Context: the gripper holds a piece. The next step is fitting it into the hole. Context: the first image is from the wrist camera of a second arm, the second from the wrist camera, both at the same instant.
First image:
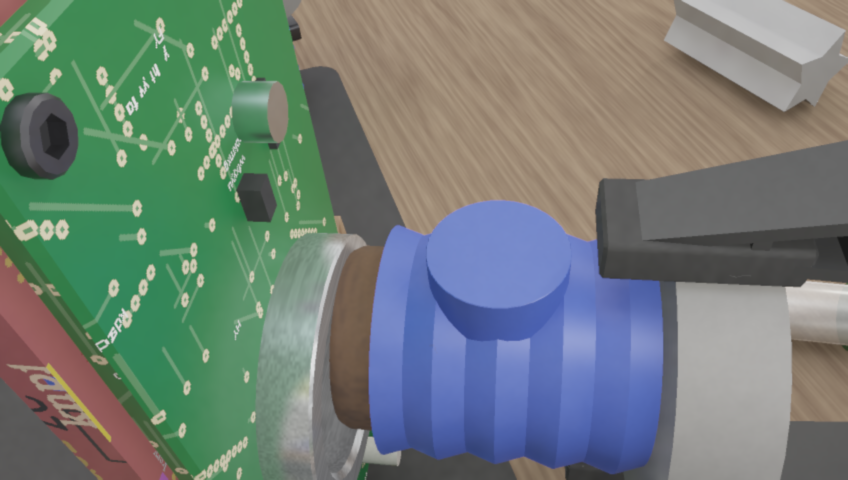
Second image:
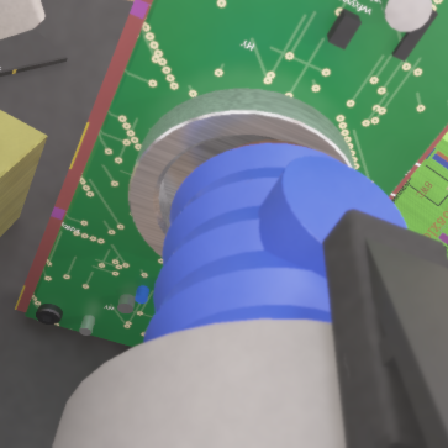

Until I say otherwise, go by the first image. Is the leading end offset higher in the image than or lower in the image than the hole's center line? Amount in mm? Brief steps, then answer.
Leading end at (352, 335), hole at (351, 368)
Gap along the axis ≈ 0.1 mm
Pushed straight in, it lands at (352, 335)
Its miss has a component of 33.6 px up in the image
Scale that way ≈ 5.92 px/mm
Offset = 33.6 / 5.92 = 5.7 mm
Answer: Higher, 5.7 mm
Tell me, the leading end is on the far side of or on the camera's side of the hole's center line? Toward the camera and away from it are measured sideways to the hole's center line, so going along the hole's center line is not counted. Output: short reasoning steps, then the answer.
The first image: leading end at (352, 335), hole at (351, 368)
The second image: leading end at (271, 200), hole at (244, 208)
Let g be the gap along the axis, d the offset away from the first image's camera, and s the offset downward in the first image
s ≈ -5.7 mm
In the first image it looks -0.3 mm out along the axis: 0.97 g + 0.23 d + 0.01 s = -0.3
In the second image it looks -1.9 mm out along the axis: 0.68 g + 0.72 d + 0.13 s = -1.9
Solving: g = 0.2 mm, d = -1.8 mm
Answer: Camera's side
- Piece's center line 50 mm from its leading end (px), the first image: (656, 353)
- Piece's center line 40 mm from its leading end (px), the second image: (274, 396)
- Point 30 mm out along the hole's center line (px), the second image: (238, 341)
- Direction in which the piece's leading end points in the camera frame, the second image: [0.00, -0.55, 0.84]
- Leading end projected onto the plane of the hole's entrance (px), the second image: (271, 199)
